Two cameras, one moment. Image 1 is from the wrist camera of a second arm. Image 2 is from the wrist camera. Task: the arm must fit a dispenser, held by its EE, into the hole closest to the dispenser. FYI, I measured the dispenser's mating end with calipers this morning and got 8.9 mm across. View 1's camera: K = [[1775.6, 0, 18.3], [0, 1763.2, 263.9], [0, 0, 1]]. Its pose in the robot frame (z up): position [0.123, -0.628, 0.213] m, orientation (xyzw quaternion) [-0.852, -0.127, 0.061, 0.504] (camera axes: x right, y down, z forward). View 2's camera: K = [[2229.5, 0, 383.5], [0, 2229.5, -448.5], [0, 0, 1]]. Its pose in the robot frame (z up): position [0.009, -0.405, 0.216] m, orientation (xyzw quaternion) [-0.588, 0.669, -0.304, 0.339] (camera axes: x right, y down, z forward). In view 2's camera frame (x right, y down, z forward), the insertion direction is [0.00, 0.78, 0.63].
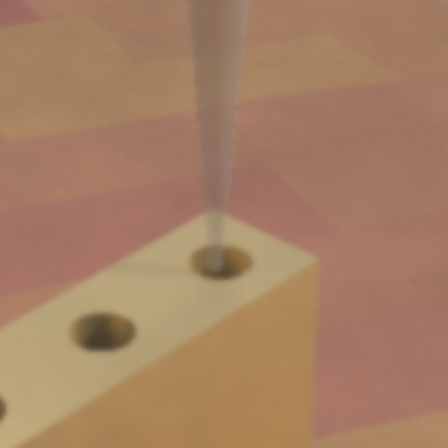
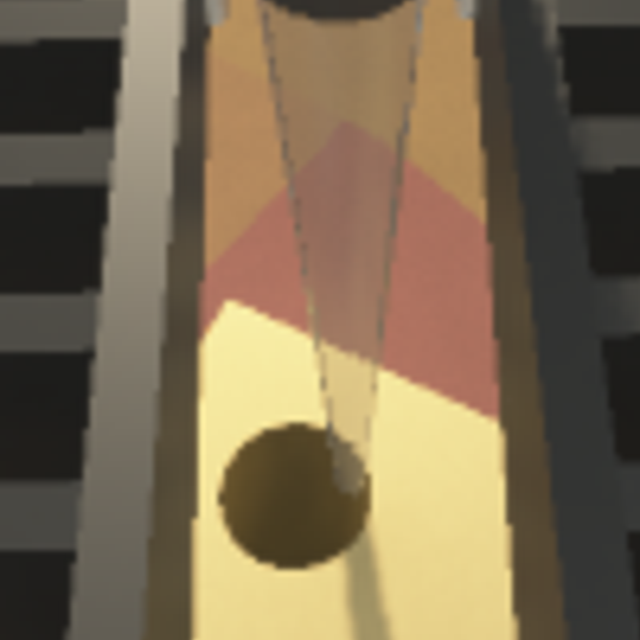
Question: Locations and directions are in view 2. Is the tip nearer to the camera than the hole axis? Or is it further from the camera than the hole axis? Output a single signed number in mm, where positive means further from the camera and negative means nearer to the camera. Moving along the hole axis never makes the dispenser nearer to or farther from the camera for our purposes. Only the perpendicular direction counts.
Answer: 0.0
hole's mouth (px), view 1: [220, 261]
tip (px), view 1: [215, 267]
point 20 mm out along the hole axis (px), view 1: [221, 147]
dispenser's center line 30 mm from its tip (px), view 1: [217, 90]
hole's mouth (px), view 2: [295, 494]
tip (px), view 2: [351, 481]
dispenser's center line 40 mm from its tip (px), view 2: [342, 87]
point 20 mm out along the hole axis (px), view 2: [286, 318]
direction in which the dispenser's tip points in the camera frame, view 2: [0.00, 0.78, 0.63]
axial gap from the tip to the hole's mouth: 1.2 mm
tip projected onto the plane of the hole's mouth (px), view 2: [351, 491]
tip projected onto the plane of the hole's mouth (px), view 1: [215, 274]
